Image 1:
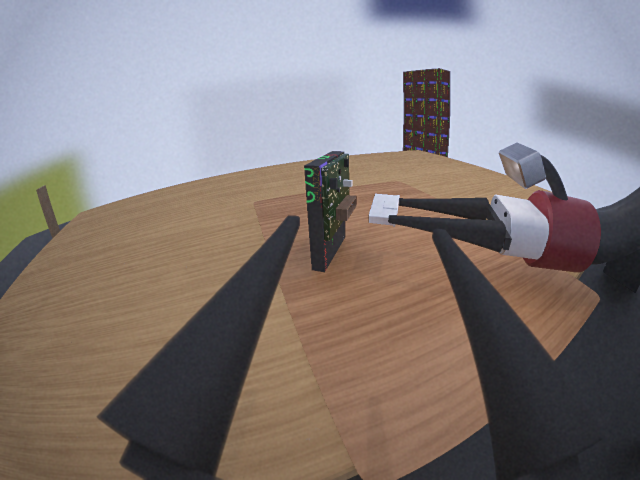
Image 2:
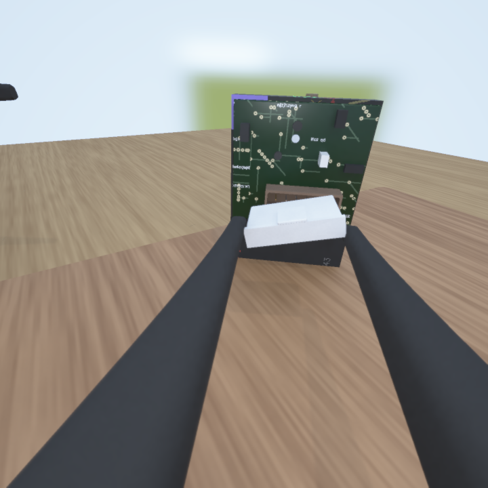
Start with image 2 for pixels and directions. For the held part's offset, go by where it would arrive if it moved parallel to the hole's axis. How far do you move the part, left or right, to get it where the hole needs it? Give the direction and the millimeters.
5.8 mm right
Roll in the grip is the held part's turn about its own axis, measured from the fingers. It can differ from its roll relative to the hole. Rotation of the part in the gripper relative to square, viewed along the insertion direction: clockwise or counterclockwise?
Counterclockwise
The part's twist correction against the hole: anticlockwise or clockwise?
The twist correction is clockwise.
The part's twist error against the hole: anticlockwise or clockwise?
The twist error is anticlockwise.
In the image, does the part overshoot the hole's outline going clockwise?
No.
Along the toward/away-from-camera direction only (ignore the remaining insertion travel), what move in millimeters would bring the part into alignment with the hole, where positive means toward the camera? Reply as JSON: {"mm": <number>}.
{"mm": -6.7}
